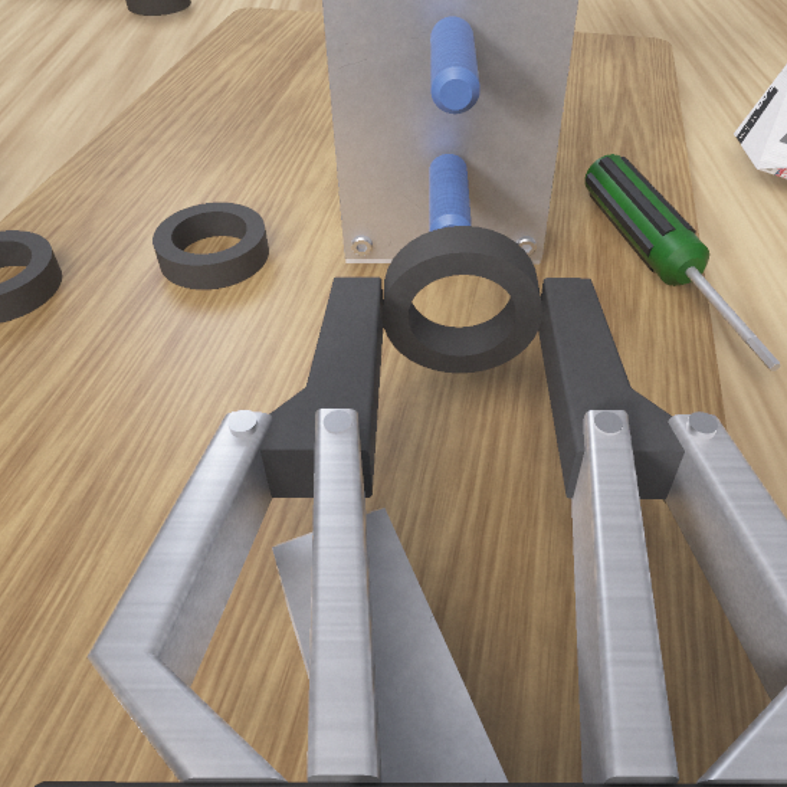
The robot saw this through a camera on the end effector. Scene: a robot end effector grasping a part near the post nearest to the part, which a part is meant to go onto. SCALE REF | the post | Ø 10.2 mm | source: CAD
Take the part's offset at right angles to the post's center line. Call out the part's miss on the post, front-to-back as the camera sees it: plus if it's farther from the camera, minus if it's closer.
-1.5 mm
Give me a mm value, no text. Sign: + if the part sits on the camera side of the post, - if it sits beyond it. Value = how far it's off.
1.5
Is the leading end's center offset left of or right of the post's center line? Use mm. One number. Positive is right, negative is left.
1.6
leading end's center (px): (460, 288)
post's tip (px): (450, 236)
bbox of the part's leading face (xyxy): [384, 225, 537, 343]
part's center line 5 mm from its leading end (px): (461, 304)
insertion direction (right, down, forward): [0.00, -0.68, 0.74]
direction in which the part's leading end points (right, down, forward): [0.00, -0.68, 0.73]
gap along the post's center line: 21.8 mm
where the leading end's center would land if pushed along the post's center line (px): (457, 230)
